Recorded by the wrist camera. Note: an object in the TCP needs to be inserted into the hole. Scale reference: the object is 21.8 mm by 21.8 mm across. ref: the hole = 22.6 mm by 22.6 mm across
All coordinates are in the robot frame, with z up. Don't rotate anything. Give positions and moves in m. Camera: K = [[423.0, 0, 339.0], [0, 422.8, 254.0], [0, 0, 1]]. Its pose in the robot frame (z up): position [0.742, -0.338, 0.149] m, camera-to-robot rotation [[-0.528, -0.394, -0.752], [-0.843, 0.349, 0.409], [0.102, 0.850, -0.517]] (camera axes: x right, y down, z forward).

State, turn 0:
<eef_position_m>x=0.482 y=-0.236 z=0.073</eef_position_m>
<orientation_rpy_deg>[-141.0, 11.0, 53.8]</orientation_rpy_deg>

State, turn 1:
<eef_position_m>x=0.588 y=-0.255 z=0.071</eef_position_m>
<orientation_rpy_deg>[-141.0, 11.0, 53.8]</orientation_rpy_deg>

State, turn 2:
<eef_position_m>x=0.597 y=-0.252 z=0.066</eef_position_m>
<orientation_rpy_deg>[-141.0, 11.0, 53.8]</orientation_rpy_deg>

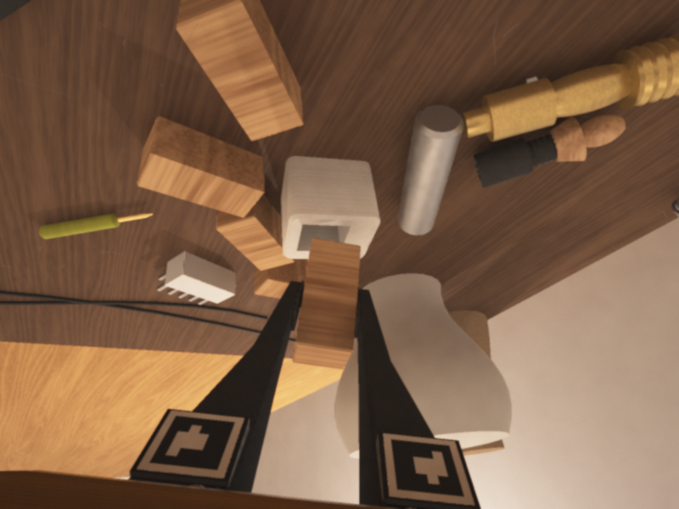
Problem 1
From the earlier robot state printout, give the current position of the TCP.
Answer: x=0.597 y=-0.252 z=0.066
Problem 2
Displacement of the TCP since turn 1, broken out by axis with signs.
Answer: x=0.009 y=0.003 z=-0.005
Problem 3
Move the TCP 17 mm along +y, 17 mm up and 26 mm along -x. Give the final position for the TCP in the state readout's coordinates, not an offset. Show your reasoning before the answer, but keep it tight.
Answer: Now at x=0.597 y=-0.252 z=0.066
Move by x=-0.026 y=0.017 z=0.017
x: 0.597 - 0.026 = 0.571
y: -0.252 + 0.017 = -0.235
z: 0.066 + 0.017 = 0.083
Answer: x=0.571 y=-0.235 z=0.083
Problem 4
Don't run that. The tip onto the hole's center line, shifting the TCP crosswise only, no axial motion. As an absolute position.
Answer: x=0.596 y=-0.247 z=0.066
